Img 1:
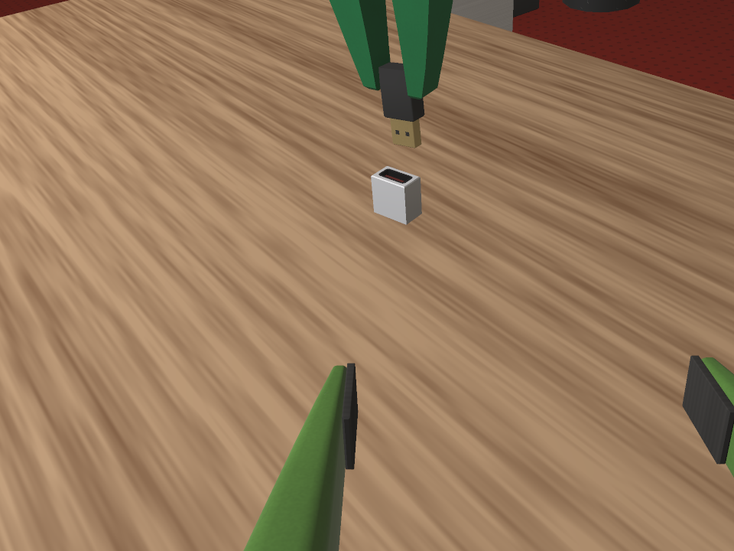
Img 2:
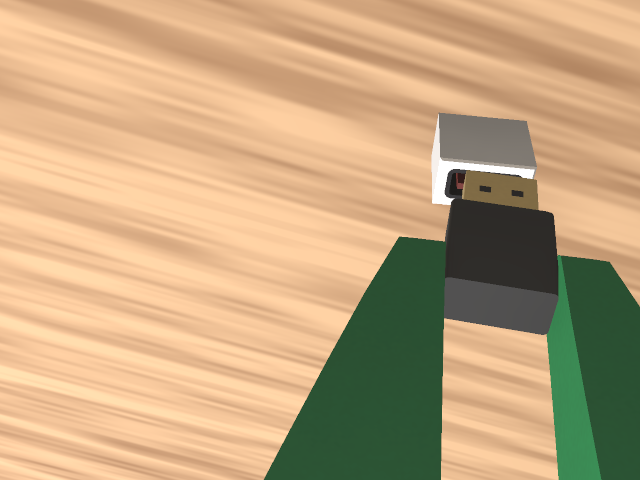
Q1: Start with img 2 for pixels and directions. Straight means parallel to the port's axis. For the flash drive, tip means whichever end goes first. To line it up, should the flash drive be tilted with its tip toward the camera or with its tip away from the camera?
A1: Tilt it 4° with its tip toward the camera.
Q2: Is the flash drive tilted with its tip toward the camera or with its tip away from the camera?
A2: It's tilted 4° with its tip away from the camera.
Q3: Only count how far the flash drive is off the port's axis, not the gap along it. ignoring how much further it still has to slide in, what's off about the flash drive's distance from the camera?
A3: it's too close
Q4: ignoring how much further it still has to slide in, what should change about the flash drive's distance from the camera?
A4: make it farther
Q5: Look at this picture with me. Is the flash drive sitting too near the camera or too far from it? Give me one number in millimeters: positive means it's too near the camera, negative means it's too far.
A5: +7.6 mm
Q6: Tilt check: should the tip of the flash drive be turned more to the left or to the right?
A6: left
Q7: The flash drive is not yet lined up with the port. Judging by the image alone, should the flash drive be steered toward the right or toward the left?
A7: Toward the left
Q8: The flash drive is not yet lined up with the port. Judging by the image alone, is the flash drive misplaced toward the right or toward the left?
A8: Toward the right
